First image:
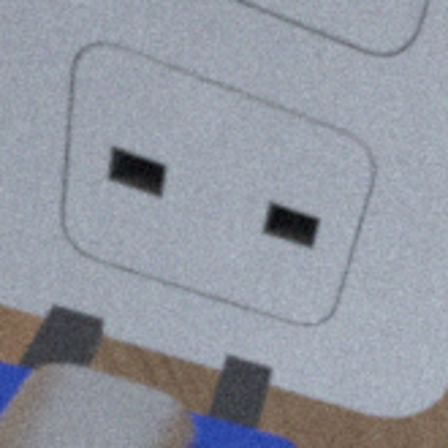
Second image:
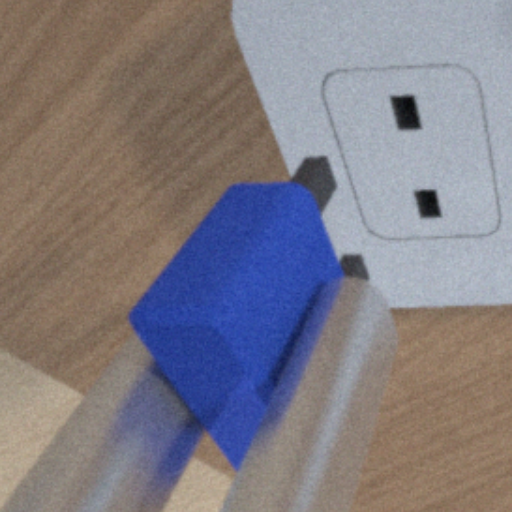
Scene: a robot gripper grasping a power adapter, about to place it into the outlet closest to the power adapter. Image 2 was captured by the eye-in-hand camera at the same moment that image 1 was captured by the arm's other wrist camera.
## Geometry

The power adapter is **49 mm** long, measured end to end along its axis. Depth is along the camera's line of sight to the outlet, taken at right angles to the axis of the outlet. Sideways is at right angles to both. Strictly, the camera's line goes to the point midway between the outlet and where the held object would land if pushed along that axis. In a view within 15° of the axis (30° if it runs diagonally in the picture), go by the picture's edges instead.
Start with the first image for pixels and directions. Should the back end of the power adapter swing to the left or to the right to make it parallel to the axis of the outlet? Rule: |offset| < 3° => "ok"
ok
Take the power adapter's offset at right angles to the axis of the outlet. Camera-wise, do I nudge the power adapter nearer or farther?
nearer
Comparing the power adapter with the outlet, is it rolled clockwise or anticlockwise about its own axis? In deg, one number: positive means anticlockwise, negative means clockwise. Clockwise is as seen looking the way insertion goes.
0.0
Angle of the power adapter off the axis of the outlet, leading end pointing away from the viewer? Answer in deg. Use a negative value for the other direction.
-1.5
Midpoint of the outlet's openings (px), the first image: (215, 199)
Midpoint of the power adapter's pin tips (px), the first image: (165, 346)
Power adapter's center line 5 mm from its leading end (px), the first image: (156, 368)
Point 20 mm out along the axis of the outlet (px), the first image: (181, 267)
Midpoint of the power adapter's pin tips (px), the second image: (341, 220)
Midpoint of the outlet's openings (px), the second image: (417, 160)
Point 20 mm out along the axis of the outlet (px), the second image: (398, 209)
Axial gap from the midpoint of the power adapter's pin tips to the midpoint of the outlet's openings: 22.9 mm
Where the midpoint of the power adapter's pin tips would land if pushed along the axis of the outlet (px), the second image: (369, 163)
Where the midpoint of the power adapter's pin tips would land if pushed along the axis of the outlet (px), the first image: (204, 263)
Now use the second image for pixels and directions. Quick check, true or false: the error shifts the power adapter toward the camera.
False
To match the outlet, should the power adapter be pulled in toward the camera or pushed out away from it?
Pulled in
